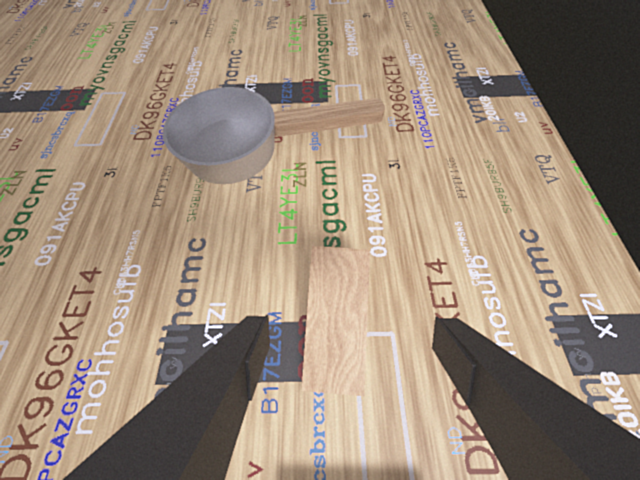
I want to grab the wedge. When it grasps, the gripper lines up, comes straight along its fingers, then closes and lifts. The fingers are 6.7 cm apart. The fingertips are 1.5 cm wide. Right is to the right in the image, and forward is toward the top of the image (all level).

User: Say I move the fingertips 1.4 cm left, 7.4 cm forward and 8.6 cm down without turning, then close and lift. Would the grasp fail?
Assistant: Yes
